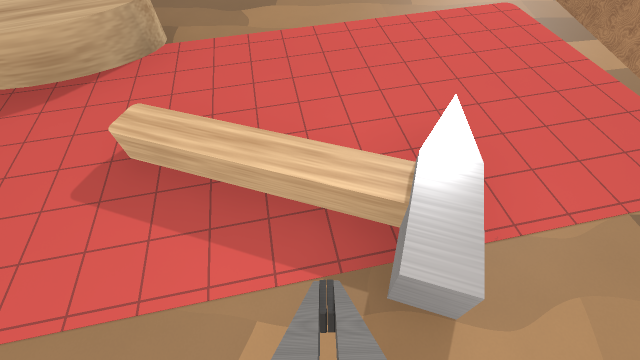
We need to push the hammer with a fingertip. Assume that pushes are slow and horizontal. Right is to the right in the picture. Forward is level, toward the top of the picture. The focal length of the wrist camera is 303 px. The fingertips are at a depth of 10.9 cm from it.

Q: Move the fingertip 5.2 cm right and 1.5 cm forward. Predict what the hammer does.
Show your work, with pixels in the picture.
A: The push goes from (326, 288) to (460, 246).
In the picture, it goes mostly right.
The center of mass is at (419, 199).
The push's line passes below the center of mass.
Pushing right, below the center of mass, turns it counterclockwise.
Answer: It slides, and turns counterclockwise by about 30° (seen from above).
